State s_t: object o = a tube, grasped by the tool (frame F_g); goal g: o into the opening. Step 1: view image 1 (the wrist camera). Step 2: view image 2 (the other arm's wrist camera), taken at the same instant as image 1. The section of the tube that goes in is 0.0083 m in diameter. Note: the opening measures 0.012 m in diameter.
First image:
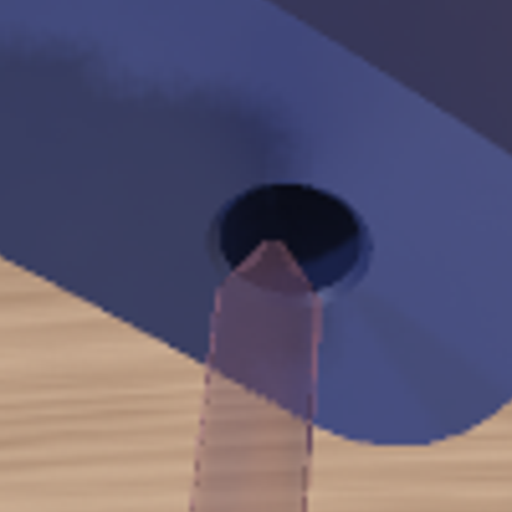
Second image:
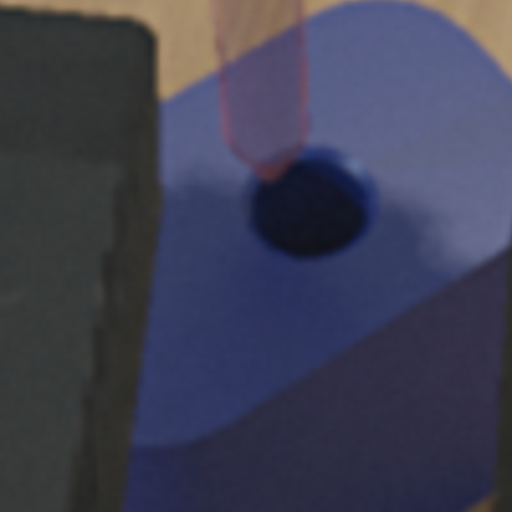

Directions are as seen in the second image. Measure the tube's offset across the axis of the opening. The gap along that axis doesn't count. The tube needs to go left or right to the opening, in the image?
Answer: Right
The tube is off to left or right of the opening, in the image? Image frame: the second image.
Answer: Left
